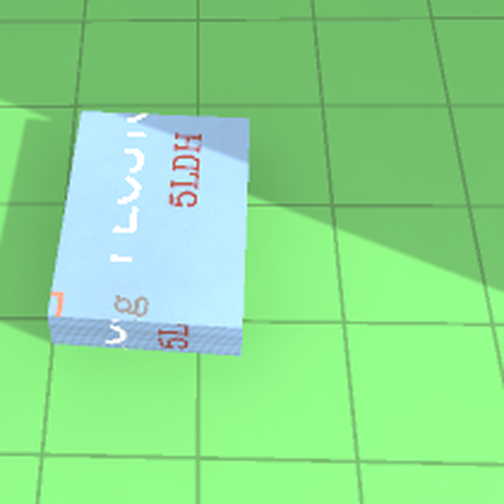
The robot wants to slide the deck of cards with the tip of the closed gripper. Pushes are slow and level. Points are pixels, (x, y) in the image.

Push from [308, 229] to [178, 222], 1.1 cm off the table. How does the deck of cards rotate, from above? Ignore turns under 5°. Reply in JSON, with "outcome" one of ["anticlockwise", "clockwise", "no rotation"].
{"outcome": "no rotation"}
